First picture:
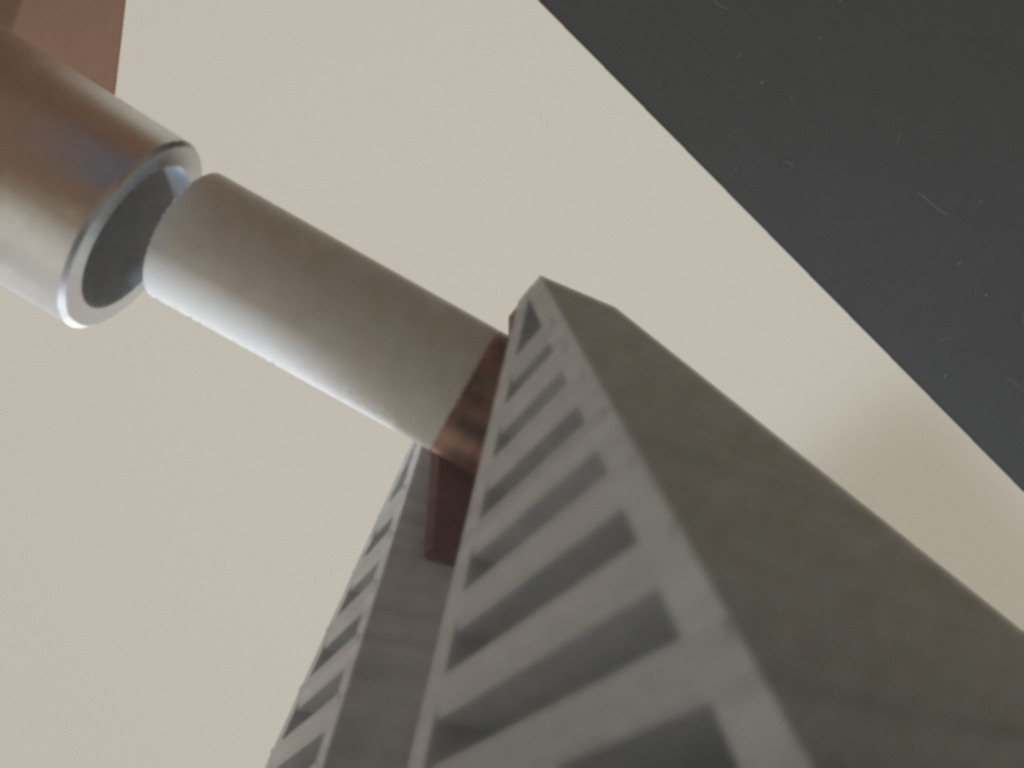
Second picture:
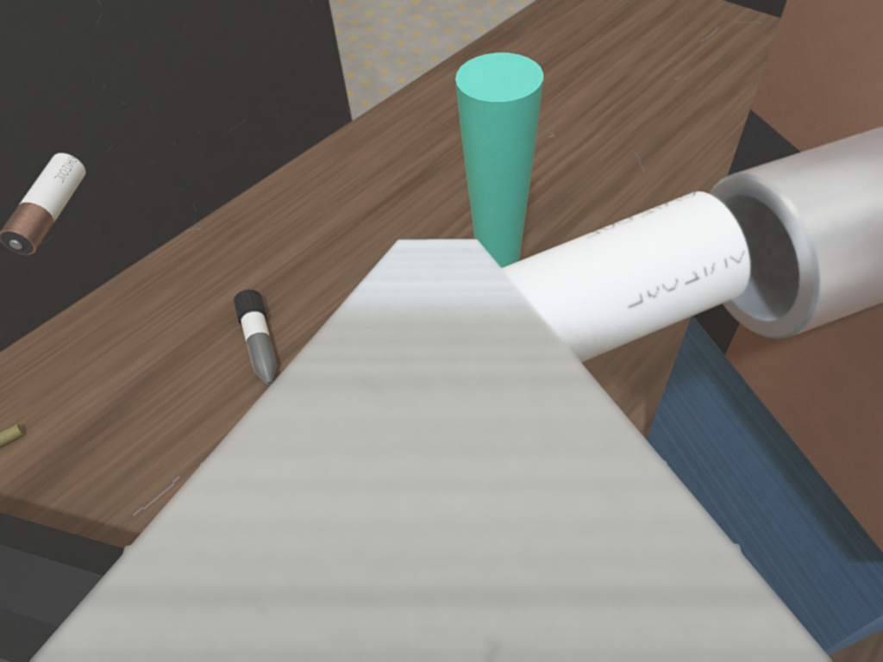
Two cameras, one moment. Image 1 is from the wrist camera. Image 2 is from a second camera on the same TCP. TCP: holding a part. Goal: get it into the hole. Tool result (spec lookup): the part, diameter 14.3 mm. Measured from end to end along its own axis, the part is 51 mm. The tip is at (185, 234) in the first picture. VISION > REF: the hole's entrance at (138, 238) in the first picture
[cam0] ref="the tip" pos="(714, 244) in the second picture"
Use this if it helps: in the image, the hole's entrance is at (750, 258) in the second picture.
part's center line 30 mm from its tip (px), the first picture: (441, 377)
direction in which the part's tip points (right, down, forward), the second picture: [0.92, -0.37, 0.11]
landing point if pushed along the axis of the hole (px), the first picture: (162, 220)
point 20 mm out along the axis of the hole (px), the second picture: (606, 308)

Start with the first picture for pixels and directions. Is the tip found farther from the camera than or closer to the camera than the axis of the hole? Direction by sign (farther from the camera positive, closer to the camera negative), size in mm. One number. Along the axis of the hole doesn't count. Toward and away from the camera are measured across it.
2.6

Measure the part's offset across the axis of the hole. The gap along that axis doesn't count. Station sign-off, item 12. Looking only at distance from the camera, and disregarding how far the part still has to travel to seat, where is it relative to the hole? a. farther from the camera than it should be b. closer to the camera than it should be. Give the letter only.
a

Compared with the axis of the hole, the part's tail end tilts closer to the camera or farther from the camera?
closer
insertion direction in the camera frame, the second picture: [0.93, -0.31, 0.17]
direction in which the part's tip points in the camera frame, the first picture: [-0.87, -0.49, -0.03]
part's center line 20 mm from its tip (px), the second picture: (572, 302)
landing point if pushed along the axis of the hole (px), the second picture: (732, 238)

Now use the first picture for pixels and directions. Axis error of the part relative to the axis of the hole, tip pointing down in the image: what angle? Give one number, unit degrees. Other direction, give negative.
2

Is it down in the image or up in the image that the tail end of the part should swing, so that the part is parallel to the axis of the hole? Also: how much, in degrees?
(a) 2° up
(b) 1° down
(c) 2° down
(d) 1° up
c
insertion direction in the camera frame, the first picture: [-0.84, -0.53, -0.10]

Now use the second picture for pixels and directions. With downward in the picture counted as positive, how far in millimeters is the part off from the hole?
-3.1 mm

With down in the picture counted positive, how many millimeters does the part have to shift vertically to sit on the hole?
3.1 mm
